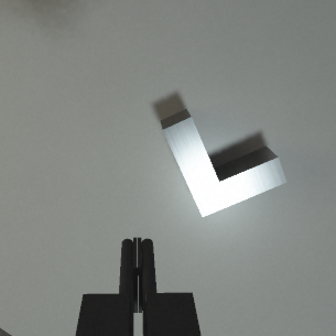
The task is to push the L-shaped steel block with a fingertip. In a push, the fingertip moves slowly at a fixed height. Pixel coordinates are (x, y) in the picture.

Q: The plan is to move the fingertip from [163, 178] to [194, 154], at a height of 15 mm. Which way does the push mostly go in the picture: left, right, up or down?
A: right

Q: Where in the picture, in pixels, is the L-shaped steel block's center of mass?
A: [214, 167]

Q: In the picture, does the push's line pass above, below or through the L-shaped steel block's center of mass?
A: Above it

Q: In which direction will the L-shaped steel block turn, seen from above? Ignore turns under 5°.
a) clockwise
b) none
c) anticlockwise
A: a
